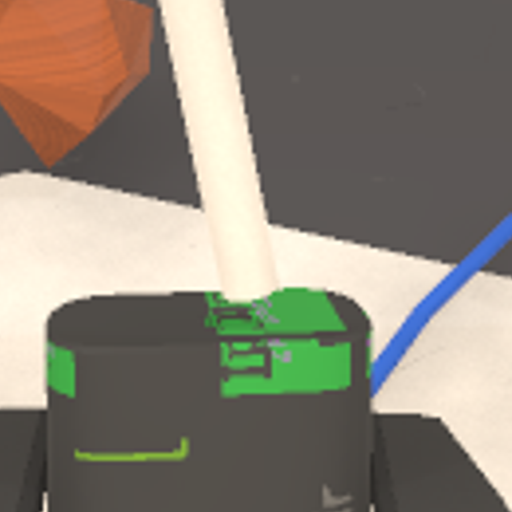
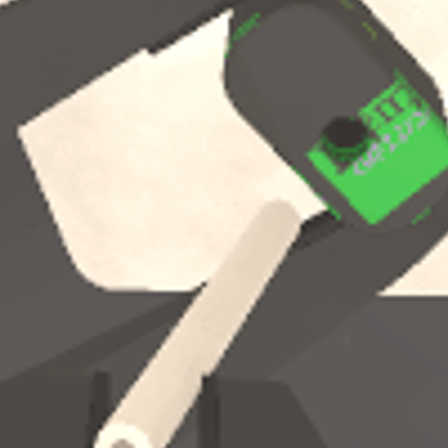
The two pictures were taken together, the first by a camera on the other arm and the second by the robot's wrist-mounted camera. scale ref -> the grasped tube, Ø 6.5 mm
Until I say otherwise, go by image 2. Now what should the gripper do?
Tilt the grasped tube's tail end 12.0° to the right and 5.7° away from the viewer, pivoting on its leading end. Move the grasped tube 10.2 mm to the right and 9.1 mm toward the viewer. Then push it straight in.
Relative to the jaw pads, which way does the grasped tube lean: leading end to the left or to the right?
Right
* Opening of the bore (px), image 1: (232, 318)
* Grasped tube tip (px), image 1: (250, 288)
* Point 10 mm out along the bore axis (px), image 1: (232, 238)
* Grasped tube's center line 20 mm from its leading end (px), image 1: (215, 119)
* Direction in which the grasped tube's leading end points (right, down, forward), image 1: [0.19, 0.95, 0.25]
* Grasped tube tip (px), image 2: (279, 221)
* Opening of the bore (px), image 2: (346, 141)
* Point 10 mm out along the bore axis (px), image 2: (348, 168)
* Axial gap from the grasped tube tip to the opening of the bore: 8.0 mm
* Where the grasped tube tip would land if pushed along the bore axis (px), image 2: (279, 198)
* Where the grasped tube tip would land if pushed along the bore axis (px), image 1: (250, 357)
